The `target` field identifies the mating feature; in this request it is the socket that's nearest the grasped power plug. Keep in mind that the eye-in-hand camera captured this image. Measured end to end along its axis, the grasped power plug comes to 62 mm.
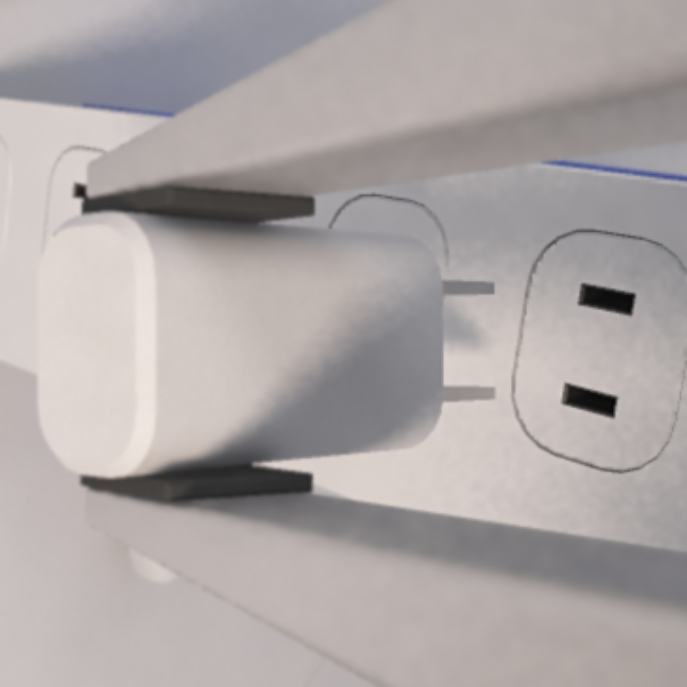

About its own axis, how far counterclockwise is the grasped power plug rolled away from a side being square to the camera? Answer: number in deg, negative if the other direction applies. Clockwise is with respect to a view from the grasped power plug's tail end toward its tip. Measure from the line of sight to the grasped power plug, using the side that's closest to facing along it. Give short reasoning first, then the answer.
Across its tip, its midline runs from [474, 282] to [474, 398]
Square to the camera, that would run from [473, 282] to [475, 398]
So it's rolled about 0°
So: 0
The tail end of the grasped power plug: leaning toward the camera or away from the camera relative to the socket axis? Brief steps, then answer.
If it were straight, the grasped power plug would be seen about 37° from end-on
It's seen about 35° from end-on
Its tail end leans 37 - 35 = 2° toward the camera, so its tip points away from the camera
So: Toward
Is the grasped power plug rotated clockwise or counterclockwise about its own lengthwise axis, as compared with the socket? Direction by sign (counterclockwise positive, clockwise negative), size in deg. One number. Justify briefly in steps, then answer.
Across its tip, its midline runs from [474, 282] to [474, 398]
Matched to the socket, that would run from [484, 283] to [465, 396]
So it's rolled about 12° counterclockwise
So: 12
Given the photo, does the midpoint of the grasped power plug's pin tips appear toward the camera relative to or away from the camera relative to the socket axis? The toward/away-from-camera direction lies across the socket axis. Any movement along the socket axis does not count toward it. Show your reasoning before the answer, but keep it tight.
Tip at [474, 340], socket at [597, 350]
Gap along the axis ≈ 11.4 mm
Pushed straight in, it lands at [529, 338]
Its miss has a component of 67.6 px away from the camera
Scale that way ≈ 6.94 px/mm
Offset = 67.6 / 6.94 = 9.7 mm
So: Away
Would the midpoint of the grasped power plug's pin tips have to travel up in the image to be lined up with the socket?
No
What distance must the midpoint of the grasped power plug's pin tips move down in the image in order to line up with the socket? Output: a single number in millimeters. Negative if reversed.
1.8
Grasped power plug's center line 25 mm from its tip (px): [342, 342]
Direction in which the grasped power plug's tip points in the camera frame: [0.74, 0.00, 0.67]
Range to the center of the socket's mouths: 17.5 cm
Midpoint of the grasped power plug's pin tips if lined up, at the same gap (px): [543, 352]
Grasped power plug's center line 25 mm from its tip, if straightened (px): [335, 345]
